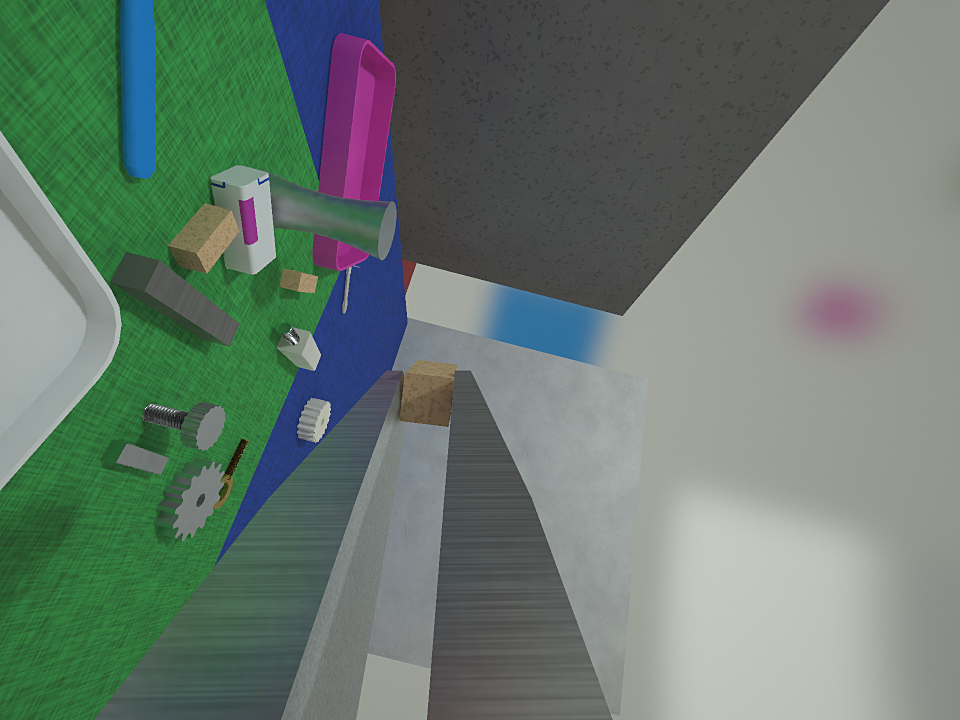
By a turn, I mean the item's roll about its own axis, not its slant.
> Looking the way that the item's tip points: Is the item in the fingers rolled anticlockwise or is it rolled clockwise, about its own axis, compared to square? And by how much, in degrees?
7° clockwise
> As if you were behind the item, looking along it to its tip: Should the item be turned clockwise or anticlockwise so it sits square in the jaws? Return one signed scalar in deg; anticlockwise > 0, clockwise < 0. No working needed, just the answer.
7
